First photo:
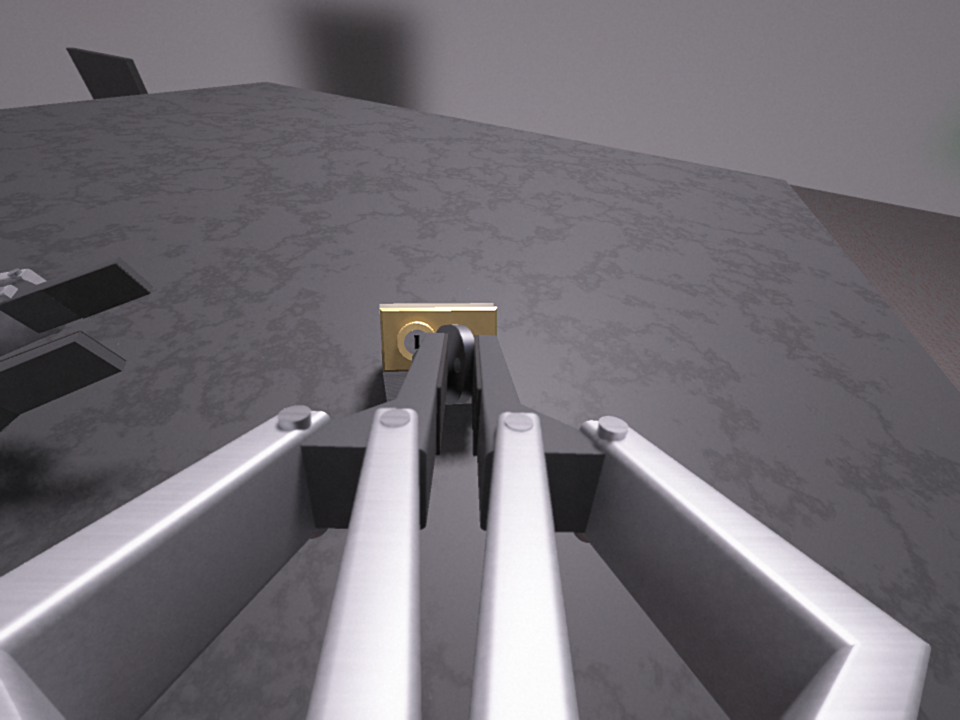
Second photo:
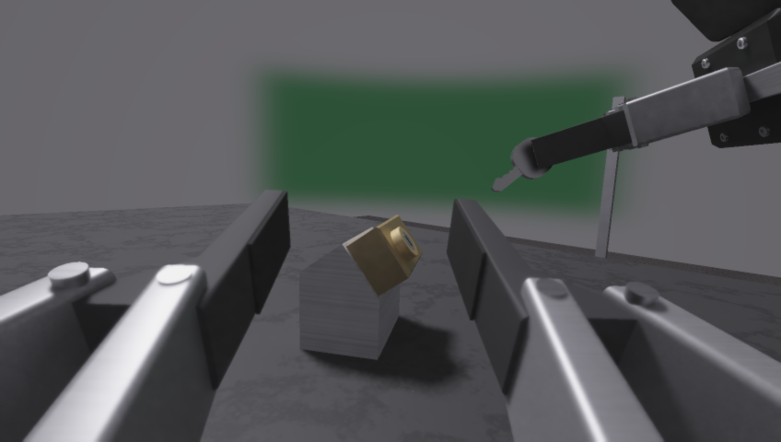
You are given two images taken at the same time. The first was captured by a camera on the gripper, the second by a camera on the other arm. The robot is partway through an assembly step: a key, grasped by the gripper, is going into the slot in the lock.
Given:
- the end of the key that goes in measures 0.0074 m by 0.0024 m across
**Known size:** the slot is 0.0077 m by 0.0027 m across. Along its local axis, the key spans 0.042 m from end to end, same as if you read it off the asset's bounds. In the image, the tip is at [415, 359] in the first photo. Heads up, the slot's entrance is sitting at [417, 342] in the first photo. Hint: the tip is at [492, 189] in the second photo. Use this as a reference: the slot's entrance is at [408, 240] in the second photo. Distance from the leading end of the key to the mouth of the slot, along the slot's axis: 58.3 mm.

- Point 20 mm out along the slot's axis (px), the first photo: [416, 346]
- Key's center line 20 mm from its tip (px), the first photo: [437, 362]
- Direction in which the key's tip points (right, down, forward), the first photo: [-0.51, -0.05, 0.86]
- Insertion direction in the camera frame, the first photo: [-0.16, -0.14, 0.98]
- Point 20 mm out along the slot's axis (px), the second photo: [436, 223]
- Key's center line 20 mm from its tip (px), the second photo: [518, 169]
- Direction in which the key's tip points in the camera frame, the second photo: [-0.79, 0.60, -0.12]
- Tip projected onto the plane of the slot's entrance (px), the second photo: [409, 241]
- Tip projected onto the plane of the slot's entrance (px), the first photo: [417, 343]
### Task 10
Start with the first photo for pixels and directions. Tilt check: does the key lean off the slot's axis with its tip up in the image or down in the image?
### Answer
Down
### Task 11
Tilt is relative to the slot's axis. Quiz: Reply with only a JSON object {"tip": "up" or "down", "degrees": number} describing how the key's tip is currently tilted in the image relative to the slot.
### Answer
{"tip": "down", "degrees": 4.7}
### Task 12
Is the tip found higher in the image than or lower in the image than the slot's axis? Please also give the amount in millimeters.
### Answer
0.6 mm lower
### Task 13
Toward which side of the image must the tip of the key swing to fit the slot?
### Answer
Right
